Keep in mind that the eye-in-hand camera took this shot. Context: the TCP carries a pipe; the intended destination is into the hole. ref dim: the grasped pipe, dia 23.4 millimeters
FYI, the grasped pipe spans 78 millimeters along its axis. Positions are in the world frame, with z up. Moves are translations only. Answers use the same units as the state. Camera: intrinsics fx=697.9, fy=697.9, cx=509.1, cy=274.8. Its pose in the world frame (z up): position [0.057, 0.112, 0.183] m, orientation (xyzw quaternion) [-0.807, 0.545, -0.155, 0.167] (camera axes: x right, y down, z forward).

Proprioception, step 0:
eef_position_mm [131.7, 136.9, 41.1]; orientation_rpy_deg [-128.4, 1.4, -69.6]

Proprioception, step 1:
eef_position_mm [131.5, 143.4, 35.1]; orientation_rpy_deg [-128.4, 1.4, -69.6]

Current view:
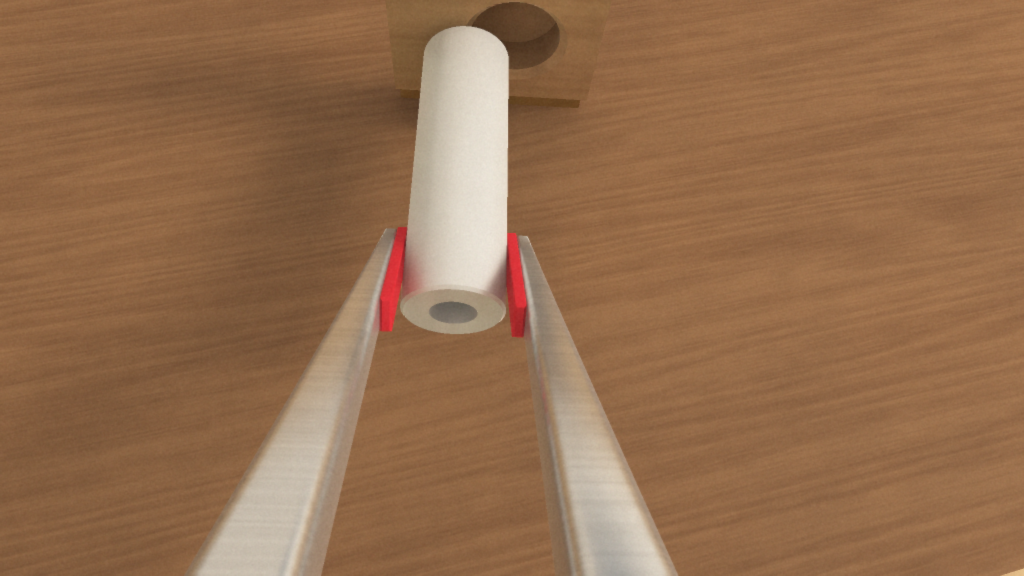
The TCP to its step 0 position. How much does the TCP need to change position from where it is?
[0.2, -6.5, 6.0]
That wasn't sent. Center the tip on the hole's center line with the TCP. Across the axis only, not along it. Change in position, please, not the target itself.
[4.4, -12.2, 5.3]
